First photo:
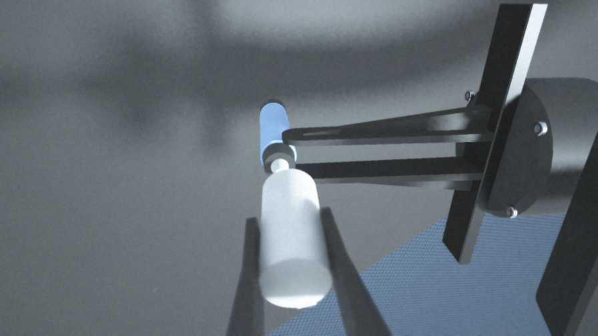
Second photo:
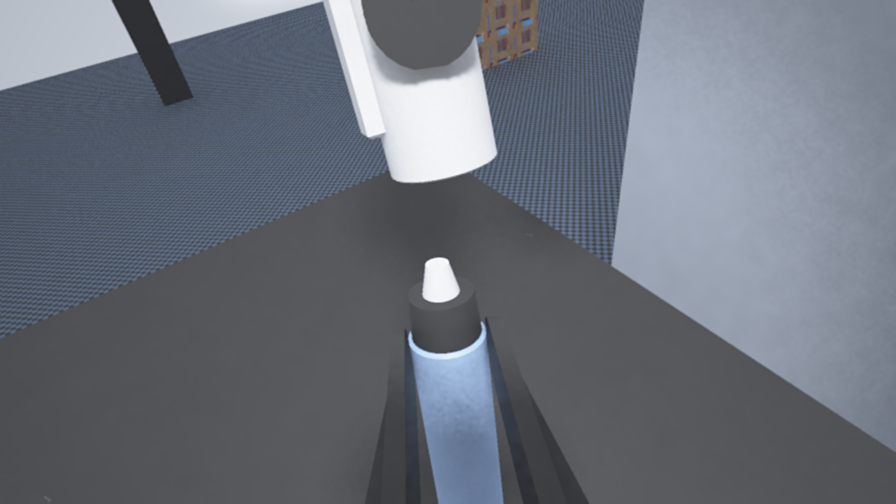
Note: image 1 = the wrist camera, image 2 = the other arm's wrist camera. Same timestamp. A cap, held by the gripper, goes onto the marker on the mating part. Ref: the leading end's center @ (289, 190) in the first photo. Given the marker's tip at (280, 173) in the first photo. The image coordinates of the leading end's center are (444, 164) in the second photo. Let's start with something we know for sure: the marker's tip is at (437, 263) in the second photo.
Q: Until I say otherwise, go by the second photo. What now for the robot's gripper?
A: Swing the cap's rear end 6° right and 2° toward the camera, pivoting on its leading end. Move the cap 3 mm left and 2 mm away from the camera. Then guide it straight on.
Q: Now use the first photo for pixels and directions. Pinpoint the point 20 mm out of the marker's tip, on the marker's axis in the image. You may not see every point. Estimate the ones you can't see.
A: (284, 204)
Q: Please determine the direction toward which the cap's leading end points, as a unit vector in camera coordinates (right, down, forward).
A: [-0.06, -0.53, 0.84]
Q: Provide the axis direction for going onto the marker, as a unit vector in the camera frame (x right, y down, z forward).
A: [-0.10, -0.44, 0.89]
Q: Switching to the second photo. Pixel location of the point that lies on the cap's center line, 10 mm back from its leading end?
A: (428, 98)
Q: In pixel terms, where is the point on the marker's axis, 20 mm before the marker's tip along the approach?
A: (420, 148)
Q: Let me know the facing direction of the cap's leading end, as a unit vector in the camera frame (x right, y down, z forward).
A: [0.22, 0.89, 0.41]
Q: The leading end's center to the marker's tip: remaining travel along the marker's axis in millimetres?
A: 18 mm
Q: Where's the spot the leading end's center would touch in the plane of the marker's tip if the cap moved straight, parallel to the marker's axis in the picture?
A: (456, 265)
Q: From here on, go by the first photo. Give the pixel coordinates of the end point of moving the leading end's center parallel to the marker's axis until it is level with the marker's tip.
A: (285, 165)
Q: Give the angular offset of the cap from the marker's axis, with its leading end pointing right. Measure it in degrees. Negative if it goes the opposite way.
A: 3
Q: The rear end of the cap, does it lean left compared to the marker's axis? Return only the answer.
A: Yes
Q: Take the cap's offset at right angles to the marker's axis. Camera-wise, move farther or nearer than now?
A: Farther
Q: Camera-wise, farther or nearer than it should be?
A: Nearer
